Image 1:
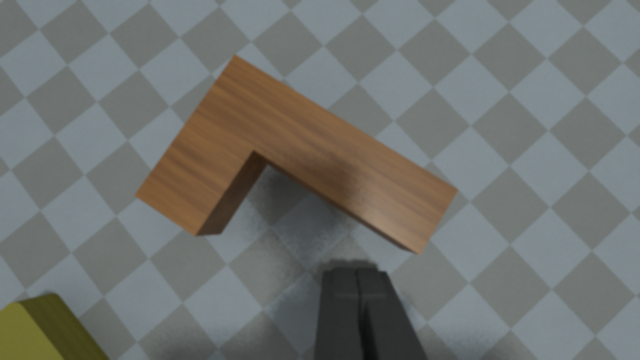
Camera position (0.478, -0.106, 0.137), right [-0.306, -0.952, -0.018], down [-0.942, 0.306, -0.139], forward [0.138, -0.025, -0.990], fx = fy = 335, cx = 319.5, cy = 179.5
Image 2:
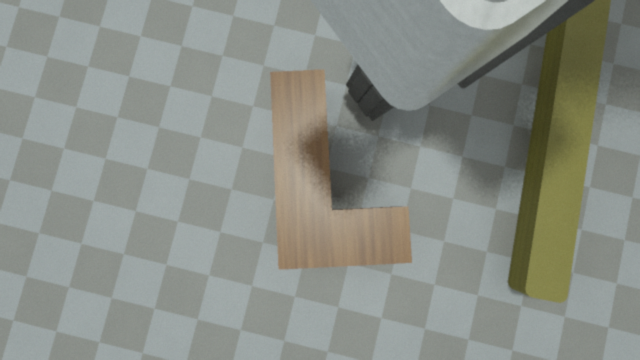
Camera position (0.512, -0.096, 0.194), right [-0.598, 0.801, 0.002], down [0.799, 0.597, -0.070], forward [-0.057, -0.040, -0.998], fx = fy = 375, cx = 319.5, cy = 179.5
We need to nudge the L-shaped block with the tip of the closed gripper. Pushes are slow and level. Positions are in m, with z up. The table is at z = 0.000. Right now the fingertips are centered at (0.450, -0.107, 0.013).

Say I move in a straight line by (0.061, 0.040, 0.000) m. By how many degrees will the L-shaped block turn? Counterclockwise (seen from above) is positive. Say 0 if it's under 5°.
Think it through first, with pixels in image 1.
The push goes from (354, 301) to (201, 174).
In image 1, it goes mostly left.
The center of mass is at (291, 163).
The push's line passes below the center of mass.
Pushing left, below the center of mass, turns it clockwise.
Answer: -28

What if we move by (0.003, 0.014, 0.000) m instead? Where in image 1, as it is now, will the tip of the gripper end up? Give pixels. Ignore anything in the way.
(312, 305)

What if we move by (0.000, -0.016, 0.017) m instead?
(408, 297)
